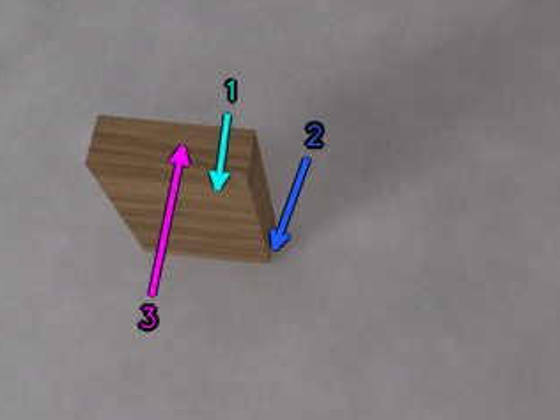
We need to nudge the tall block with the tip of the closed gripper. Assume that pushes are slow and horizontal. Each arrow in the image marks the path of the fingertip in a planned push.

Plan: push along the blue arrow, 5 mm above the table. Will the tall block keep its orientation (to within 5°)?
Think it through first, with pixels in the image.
The push goes from (306, 159) to (275, 246).
In the image, it goes mostly down.
The center of mass is at (193, 197). Projected to the push's height, it's at (210, 234).
The push's line passes right of the center of mass.
Pushing down, right of the center of mass, turns it clockwise.
Answer: No.
